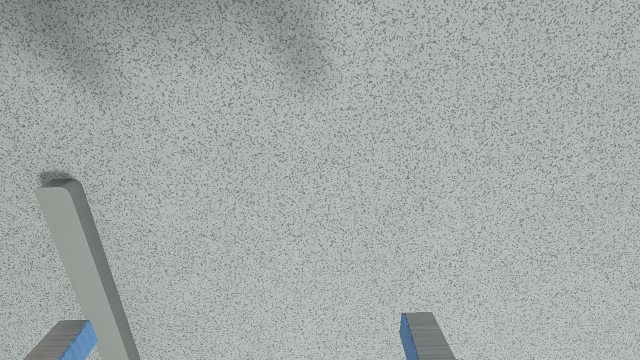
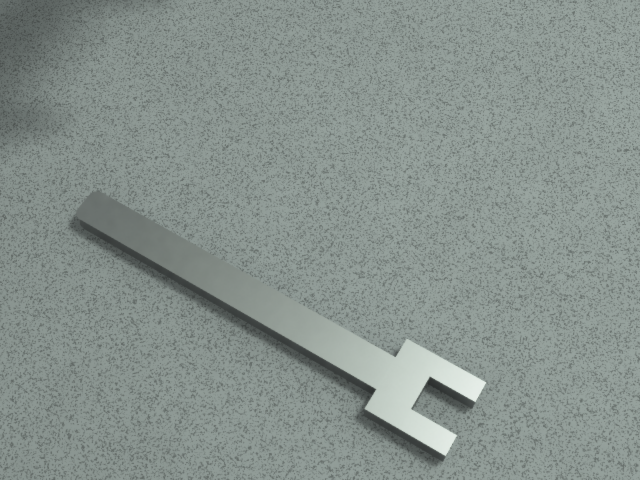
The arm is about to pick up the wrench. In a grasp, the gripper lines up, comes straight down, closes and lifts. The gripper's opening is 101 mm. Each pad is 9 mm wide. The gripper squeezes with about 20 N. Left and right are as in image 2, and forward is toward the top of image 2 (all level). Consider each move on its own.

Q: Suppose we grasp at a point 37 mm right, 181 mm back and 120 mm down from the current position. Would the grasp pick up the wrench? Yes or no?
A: Yes

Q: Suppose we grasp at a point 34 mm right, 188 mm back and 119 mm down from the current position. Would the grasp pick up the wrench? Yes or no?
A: Yes

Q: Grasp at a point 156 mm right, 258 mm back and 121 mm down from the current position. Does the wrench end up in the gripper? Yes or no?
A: No

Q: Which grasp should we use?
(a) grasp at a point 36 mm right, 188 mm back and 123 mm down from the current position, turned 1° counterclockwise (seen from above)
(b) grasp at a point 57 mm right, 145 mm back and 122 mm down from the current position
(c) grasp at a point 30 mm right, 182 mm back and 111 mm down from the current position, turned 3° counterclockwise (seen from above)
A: (a)

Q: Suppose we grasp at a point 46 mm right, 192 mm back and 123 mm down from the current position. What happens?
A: It's held firmly, and lifts cleanly.

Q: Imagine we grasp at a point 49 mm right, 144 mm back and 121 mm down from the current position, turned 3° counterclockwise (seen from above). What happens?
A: A finger hits the wrench on the way in.

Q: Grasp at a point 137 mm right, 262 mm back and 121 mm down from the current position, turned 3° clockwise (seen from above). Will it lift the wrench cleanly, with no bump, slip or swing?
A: No
